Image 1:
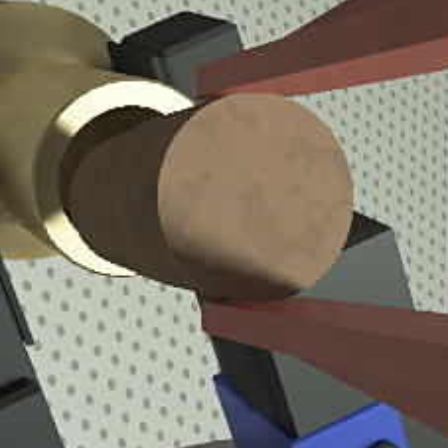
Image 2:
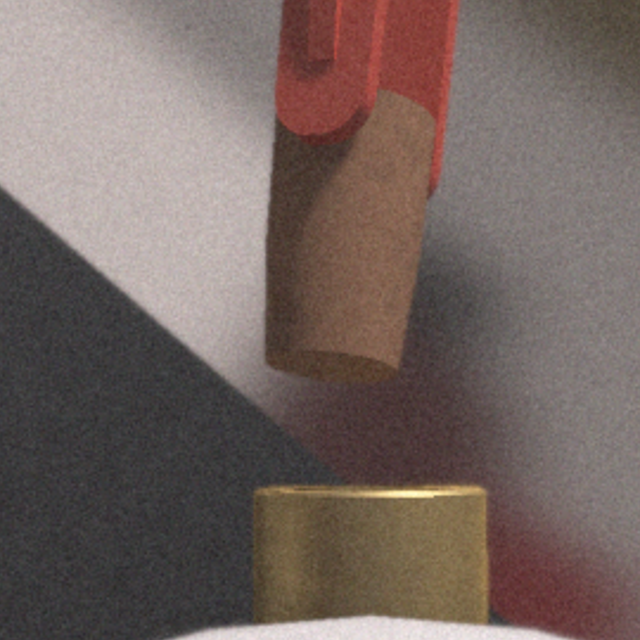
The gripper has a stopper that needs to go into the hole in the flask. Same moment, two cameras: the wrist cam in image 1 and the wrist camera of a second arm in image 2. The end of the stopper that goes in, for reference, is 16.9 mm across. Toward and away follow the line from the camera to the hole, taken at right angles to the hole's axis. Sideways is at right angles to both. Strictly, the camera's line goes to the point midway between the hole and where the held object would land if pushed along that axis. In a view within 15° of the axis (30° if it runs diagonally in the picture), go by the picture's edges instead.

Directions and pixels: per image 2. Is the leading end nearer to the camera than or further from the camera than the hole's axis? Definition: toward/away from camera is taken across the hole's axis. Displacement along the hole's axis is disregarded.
Further
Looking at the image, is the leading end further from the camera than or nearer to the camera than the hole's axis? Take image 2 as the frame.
Further
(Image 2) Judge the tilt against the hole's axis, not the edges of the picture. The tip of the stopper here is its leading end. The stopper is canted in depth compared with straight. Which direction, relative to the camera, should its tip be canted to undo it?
Away from the camera
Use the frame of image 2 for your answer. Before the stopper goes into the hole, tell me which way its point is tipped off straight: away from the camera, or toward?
Toward
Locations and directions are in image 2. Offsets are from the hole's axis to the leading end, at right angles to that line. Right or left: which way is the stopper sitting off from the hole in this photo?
left
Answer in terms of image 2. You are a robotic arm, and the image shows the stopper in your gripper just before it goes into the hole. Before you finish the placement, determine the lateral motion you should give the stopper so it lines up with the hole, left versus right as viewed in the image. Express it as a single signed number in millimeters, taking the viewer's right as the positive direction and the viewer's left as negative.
+4.0 mm
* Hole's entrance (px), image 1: (129, 179)
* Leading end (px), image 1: (132, 201)
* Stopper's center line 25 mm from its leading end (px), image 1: (239, 198)
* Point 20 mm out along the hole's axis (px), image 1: (197, 208)
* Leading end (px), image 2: (331, 367)
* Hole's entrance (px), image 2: (369, 488)
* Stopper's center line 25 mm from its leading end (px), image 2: (352, 148)
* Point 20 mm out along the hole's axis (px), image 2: (369, 296)
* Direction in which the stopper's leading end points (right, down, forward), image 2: [-0.09, 0.97, -0.24]
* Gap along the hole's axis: 12.7 mm
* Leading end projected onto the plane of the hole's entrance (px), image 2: (331, 488)
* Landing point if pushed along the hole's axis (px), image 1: (94, 182)
